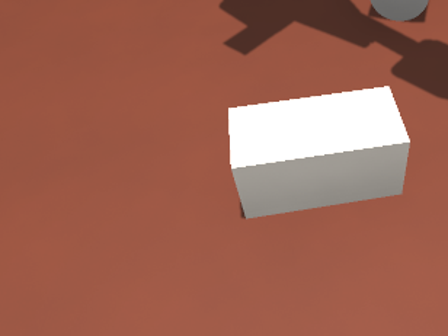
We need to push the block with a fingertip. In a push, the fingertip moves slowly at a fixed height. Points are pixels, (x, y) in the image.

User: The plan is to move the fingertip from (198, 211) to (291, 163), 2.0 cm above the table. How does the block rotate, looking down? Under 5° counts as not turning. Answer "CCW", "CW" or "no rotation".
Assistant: no rotation
